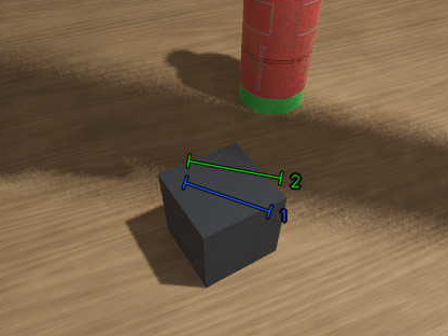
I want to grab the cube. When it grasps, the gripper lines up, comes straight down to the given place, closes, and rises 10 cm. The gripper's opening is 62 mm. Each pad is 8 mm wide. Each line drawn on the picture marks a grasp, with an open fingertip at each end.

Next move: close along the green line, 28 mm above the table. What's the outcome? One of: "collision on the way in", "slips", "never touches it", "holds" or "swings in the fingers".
slips
